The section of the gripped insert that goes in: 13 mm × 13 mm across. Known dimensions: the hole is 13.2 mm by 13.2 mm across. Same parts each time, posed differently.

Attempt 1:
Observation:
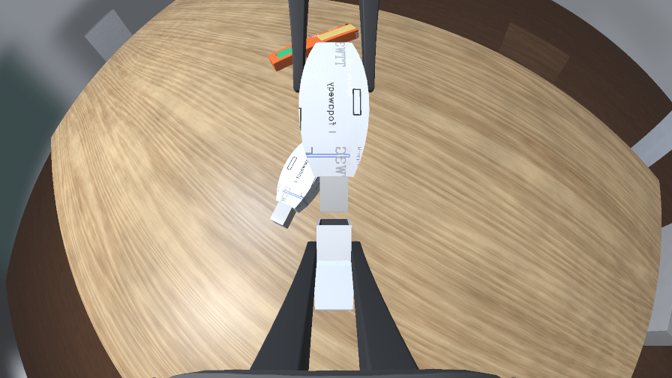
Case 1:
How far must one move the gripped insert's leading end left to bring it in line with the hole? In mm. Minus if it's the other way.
0.0
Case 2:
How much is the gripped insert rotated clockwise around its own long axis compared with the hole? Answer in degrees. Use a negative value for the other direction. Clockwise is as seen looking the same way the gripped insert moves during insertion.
0
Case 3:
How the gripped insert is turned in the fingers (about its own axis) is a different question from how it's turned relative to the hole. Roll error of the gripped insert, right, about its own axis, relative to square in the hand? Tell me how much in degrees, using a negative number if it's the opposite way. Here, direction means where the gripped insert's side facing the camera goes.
0
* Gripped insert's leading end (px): (333, 210)
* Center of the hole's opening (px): (333, 221)
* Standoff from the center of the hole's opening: 5.9 mm

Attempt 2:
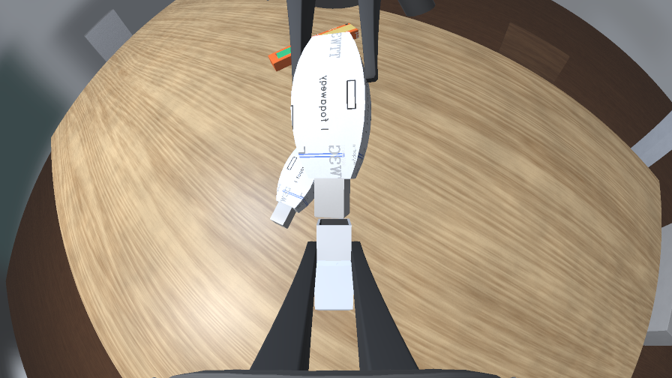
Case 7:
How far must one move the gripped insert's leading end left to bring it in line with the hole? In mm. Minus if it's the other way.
-0.5
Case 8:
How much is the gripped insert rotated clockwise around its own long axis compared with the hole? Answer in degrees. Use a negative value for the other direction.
15
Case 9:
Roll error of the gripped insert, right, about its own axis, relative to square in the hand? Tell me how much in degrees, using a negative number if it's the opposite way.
4
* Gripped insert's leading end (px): (332, 215)
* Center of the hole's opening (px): (333, 221)
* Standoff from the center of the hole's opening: 5.3 mm

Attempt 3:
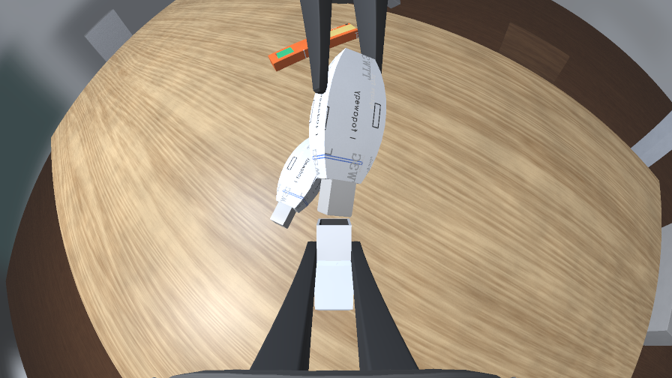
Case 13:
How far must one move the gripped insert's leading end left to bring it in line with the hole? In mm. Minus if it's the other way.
0.0
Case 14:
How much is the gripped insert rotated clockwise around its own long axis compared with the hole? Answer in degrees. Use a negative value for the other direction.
-25
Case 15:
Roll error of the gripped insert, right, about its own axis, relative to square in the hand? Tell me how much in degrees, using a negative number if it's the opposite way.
-14
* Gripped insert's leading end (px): (333, 214)
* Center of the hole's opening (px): (333, 221)
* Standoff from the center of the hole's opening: 3.8 mm

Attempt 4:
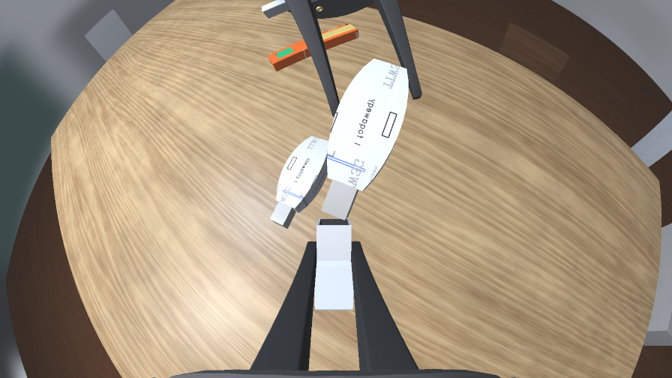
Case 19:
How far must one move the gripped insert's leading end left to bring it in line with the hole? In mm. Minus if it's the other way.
0.6
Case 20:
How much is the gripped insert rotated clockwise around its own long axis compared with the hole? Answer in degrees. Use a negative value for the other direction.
11
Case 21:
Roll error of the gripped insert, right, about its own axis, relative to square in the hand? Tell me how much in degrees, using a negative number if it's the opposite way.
2
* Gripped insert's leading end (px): (335, 214)
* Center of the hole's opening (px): (333, 221)
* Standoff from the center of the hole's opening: 2.7 mm

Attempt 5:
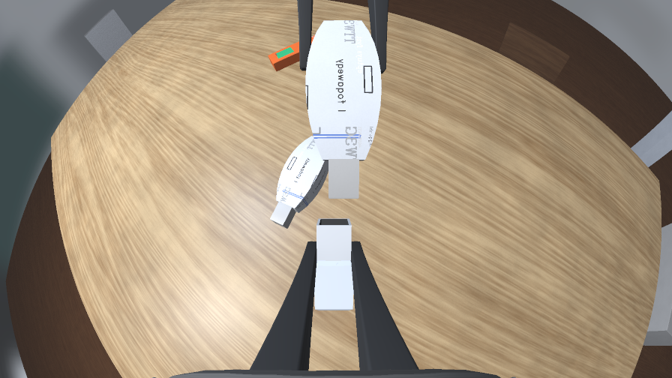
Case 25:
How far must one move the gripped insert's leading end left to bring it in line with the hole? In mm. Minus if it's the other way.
4.6
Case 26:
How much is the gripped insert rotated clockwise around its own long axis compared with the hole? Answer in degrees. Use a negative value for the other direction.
2
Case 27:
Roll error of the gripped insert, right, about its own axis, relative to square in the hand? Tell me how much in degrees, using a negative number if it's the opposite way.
-6
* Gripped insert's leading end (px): (343, 197)
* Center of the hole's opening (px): (333, 221)
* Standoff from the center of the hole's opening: 13.4 mm

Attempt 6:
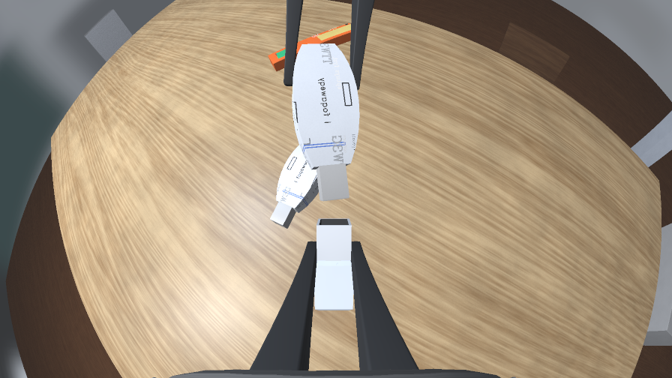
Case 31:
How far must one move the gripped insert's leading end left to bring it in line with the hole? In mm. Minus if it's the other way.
0.1
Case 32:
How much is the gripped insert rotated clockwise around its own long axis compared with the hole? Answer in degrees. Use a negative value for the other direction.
-10
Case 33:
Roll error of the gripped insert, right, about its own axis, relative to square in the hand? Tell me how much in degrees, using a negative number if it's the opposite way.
0
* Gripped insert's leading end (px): (334, 199)
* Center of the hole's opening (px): (333, 221)
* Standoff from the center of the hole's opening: 10.9 mm

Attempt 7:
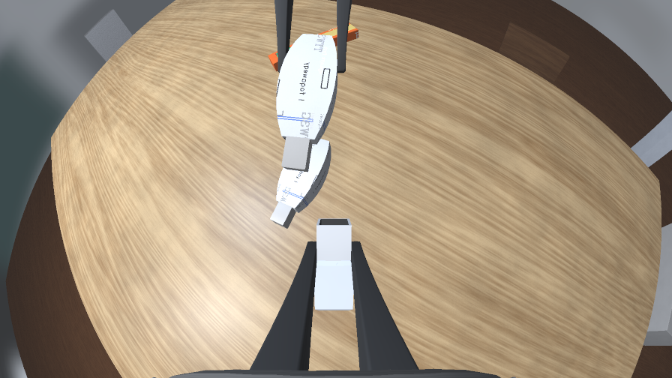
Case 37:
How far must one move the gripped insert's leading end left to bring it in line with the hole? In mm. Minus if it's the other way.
-20.1
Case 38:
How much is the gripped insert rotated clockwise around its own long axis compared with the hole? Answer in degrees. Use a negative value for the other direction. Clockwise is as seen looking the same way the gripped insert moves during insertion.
2
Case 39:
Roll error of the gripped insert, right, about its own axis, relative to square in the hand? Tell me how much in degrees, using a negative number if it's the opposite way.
0
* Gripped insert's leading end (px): (295, 169)
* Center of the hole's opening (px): (333, 221)
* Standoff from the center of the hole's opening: 26.0 mm

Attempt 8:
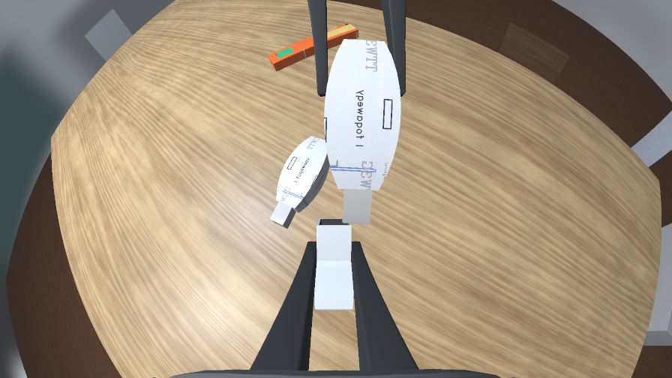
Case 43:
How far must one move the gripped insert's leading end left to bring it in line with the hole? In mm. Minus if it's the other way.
10.8
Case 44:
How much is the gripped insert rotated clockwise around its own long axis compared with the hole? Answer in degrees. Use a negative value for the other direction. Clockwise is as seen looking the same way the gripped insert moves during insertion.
3
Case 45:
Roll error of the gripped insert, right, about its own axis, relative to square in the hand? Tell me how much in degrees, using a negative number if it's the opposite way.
-3
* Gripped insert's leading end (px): (355, 218)
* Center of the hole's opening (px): (333, 221)
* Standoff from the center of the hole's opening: 1.5 mm
